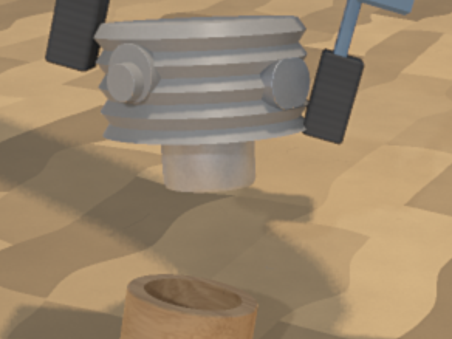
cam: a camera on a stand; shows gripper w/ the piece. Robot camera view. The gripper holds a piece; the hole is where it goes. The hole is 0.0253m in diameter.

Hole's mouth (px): [193, 294]
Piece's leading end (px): [210, 184]
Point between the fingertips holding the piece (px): [197, 100]
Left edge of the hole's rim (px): [144, 286]
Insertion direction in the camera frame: [-0.18, 0.92, 0.34]
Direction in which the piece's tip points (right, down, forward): [0.03, 0.94, 0.34]
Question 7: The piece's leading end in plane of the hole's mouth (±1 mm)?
No
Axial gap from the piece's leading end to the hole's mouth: 29 mm
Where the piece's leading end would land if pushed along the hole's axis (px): [193, 297]
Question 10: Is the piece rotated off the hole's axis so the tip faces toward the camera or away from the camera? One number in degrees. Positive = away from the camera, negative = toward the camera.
-1
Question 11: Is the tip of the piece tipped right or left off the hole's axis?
Right
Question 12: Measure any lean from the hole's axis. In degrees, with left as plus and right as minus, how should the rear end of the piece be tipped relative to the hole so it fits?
-12°
